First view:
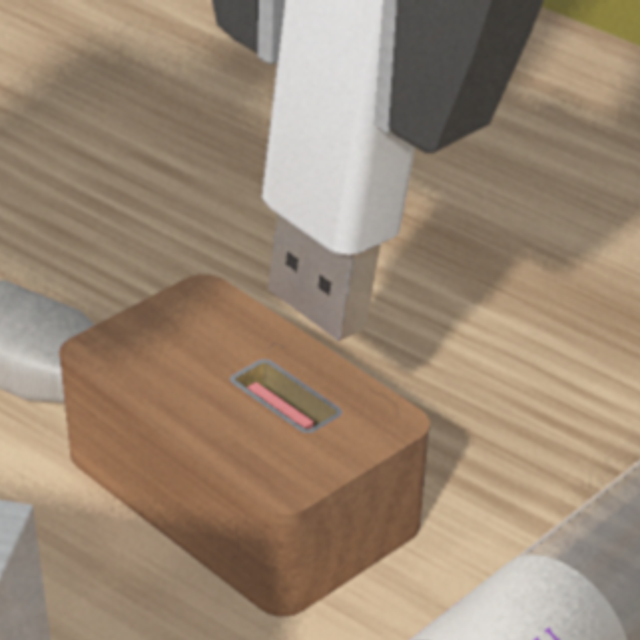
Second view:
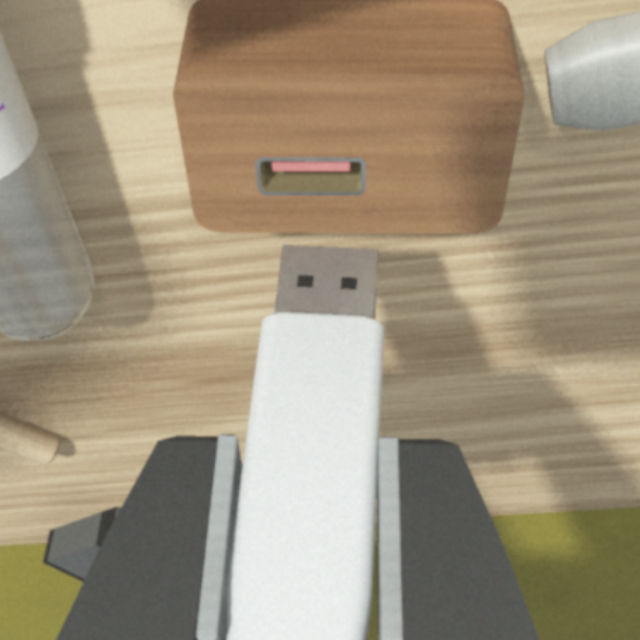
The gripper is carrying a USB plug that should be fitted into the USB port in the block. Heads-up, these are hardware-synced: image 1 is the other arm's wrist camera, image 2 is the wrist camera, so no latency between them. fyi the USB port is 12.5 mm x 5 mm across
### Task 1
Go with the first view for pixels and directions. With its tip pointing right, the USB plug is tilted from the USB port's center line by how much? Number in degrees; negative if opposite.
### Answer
-6.2
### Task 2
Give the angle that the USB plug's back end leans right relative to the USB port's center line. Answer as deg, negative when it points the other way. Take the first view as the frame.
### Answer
6.2
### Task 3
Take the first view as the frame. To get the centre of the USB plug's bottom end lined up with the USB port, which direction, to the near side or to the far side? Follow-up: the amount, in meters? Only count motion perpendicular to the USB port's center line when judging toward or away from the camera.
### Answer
0.0066 m to the near side
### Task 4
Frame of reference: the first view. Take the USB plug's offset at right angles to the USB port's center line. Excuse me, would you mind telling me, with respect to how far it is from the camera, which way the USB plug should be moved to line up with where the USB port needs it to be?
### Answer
Nearer the camera
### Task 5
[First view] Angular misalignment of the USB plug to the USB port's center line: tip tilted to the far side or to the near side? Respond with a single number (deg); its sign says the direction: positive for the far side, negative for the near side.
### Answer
-1.3
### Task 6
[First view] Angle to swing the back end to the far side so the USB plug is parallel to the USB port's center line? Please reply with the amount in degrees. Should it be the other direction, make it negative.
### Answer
-1.3
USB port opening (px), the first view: (285,395)
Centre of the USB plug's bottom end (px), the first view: (316,310)
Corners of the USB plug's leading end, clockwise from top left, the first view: (266,290), (294,278), (366,330), (338,343)
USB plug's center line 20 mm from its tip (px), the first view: (340,150)
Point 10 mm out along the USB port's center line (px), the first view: (286,323)
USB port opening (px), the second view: (311,176)
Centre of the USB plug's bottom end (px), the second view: (330,256)
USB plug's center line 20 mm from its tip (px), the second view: (318,394)
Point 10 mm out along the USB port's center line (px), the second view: (308,233)
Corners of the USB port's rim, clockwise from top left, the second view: (259,160), (361,161), (360,191), (262,191)
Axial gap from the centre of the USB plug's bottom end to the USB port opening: 0.0071 m
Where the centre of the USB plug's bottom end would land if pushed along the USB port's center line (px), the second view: (331,217)
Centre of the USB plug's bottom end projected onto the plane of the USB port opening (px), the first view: (315,360)
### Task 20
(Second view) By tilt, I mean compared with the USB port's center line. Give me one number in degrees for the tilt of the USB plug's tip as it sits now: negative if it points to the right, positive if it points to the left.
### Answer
-3.2°
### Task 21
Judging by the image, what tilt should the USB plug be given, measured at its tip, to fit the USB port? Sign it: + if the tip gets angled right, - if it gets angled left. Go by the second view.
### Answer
-3.2°
